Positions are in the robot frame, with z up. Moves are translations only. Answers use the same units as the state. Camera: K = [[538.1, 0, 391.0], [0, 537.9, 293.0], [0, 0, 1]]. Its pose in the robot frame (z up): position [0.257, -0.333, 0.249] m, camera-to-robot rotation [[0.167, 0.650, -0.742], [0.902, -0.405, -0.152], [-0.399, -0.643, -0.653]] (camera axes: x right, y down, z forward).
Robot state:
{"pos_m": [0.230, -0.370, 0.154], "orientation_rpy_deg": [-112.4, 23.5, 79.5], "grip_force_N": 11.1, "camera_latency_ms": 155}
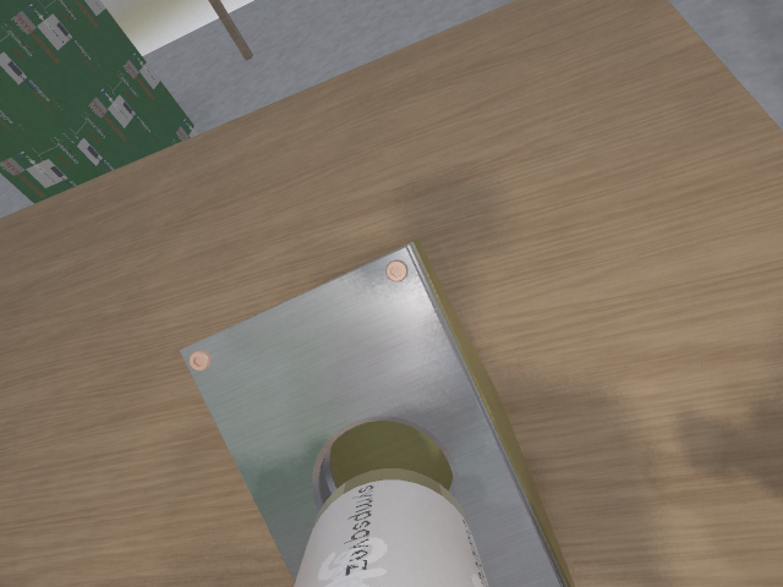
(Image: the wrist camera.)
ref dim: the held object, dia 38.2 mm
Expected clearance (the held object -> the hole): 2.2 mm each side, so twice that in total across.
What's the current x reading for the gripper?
0.230

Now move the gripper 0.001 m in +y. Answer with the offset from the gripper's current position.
[0.000, 0.001, 0.000]
